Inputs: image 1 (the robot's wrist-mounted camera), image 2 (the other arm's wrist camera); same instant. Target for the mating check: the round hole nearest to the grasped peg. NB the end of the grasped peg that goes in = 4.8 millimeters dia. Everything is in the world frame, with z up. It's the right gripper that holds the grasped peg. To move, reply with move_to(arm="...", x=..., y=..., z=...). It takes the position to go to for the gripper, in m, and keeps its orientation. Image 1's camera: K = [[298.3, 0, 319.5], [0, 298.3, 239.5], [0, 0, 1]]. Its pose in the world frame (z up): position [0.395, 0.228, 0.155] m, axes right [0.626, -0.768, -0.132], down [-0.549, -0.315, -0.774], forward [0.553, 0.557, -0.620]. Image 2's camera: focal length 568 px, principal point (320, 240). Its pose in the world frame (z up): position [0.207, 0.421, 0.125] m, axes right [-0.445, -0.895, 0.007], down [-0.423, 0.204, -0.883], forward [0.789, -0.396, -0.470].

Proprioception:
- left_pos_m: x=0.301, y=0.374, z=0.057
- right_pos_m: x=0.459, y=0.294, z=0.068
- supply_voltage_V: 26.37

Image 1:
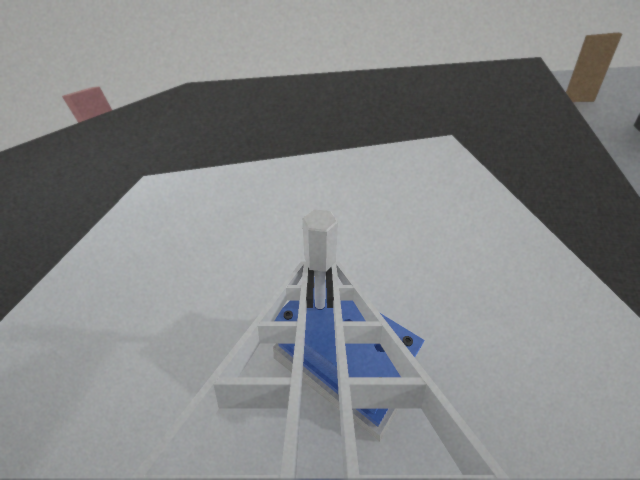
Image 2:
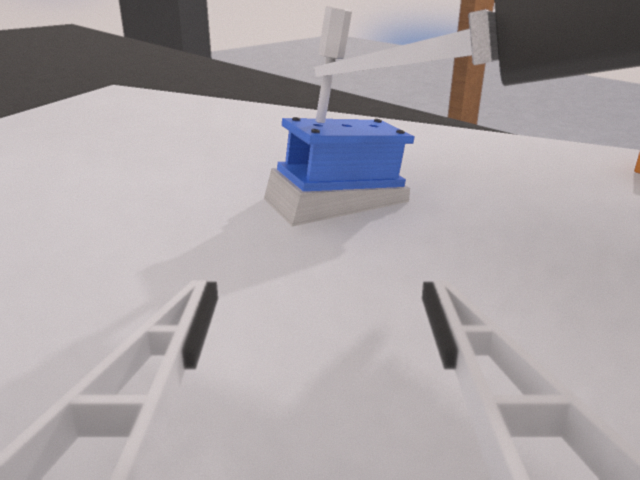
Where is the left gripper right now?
x=0.301, y=0.374, z=0.057
